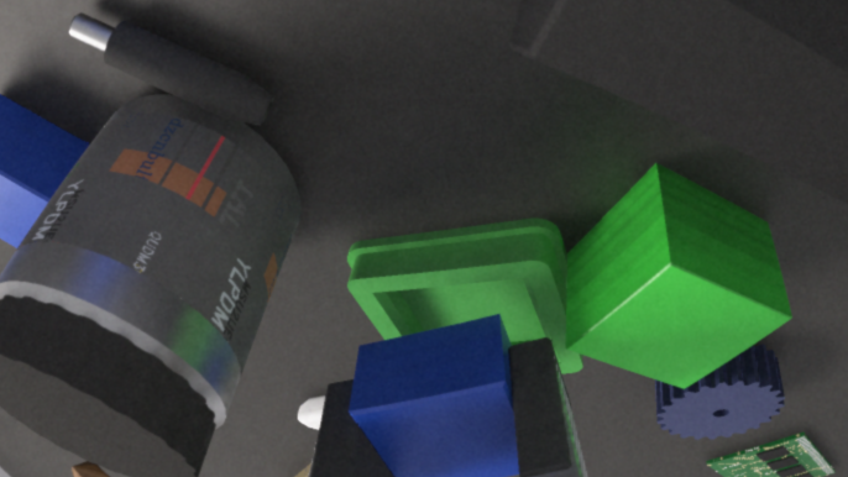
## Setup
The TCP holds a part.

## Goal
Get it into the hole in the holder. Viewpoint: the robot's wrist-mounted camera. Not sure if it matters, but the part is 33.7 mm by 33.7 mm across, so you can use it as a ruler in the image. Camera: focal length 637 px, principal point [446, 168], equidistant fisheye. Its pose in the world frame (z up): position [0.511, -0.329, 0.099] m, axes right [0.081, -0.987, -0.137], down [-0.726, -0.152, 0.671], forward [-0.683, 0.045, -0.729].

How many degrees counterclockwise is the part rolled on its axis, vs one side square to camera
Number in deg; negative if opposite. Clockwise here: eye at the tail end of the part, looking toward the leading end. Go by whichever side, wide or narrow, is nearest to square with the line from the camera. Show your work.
Across its leading end, its midline runs from [388, 388] to [514, 361]
Square to the camera, that would run from [384, 374] to [516, 375]
So it's rolled about 18° counterclockwise
So: 18

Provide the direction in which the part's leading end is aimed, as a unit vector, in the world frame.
[-0.25, 0.10, -0.96]

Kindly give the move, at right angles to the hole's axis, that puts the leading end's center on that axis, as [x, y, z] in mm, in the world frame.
[0.2, -3.5, 0.0]

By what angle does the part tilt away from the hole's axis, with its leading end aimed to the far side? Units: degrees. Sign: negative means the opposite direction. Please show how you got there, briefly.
If it were straight, the part would be seen about 62° from end-on
It's seen about 48° from end-on
Its tail end leans 62 - 48 = 14° to the near side, so its leading end points to the far side
So: 14

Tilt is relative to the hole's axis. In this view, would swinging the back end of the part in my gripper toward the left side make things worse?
No

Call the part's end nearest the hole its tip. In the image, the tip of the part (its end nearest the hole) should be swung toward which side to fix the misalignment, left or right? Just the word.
right
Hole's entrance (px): [471, 331]
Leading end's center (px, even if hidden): [450, 375]
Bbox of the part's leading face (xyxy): [363, 314, 530, 425]
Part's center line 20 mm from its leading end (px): [450, 440]
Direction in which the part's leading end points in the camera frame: [0.01, -0.48, 0.88]
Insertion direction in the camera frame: [0.14, -0.67, 0.73]
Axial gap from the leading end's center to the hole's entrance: 13.7 mm
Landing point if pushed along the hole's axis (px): [457, 329]
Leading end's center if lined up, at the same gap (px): [464, 377]
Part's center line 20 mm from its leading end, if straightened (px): [438, 450]
